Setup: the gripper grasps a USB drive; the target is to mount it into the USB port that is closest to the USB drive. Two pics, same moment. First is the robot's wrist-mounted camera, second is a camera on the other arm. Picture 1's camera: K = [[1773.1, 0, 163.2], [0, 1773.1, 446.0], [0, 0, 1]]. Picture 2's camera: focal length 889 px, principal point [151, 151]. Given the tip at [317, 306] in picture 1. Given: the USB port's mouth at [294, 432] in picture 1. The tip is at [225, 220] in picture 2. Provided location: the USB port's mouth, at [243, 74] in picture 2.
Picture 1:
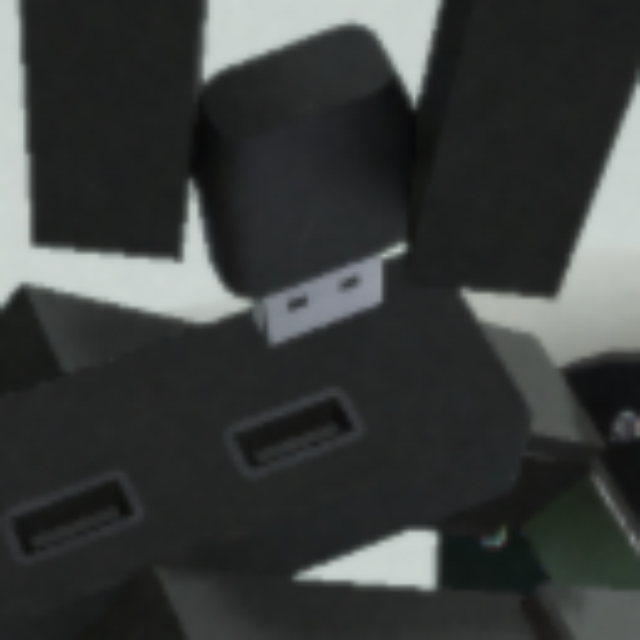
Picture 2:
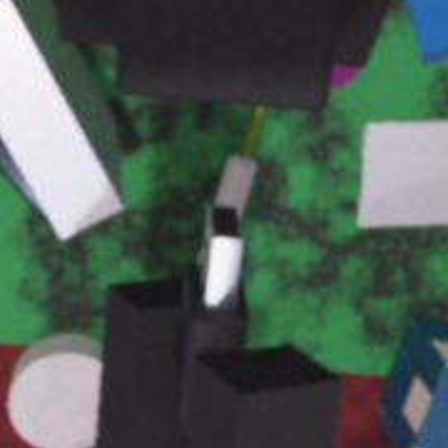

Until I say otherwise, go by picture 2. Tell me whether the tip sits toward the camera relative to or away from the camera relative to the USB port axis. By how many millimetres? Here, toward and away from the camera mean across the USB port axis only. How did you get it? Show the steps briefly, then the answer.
Picture 2: tip at [225, 220], USB port at [243, 74]
Picture 1: tip at [317, 306], USB port at [294, 432]
Let g be the gap along the axis, d the offset away from picture 2's camera, and s the offset to the right in picture 2
s ≈ -0.4 mm
In picture 2 it looks 22.2 mm out along the axis: 0.99 g - 0.15 d = 22.2
In picture 1 it looks 1.3 mm across the axis (right is positive): -0.84 d + 0.54 s = 1.3
Solving: g = 22.2 mm, d = -1.8 mm
=> Toward, 1.8 mm

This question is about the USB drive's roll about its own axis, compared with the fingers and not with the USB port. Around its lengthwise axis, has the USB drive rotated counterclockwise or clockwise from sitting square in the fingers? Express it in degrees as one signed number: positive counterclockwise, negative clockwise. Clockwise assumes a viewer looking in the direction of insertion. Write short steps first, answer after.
Across its tip, its midline runs from [210, 219] to [240, 221]
Square in the fingers, that would run from [212, 222] to [237, 219]
So it's rolled about 26° counterclockwise
=> +26

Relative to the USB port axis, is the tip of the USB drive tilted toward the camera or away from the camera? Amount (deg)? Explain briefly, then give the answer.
Tip at [225, 220]
20 mm back along its center line: [211, 335]
If it were straight, that would be at [212, 341]
The difference has a component of 5.9 px away from the camera
At about 2.78 px/mm, that's 5.9 / 2.78 = 2.1 mm
Its back end leans asin(2.1 / 20) = 6° that way, so its tip points toward the camera
=> Toward, 6°
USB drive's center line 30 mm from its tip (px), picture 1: [299, 112]
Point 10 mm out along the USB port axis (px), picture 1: [297, 383]
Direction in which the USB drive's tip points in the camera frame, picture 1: [0.12, 0.46, 0.88]
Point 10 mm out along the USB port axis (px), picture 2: [236, 140]
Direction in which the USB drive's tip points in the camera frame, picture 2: [0.08, -0.93, -0.35]
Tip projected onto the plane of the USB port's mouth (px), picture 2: [240, 76]
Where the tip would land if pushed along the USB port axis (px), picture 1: [307, 423]
